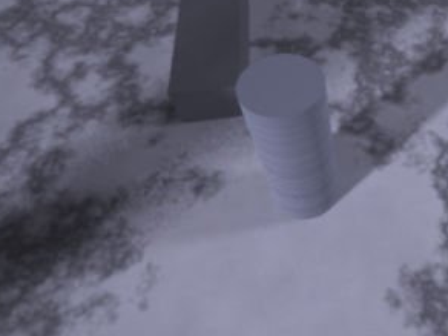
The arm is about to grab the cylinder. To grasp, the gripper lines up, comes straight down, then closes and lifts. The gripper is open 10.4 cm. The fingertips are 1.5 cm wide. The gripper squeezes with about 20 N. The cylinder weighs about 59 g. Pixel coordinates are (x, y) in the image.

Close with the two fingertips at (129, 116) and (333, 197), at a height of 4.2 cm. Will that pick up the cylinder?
No.
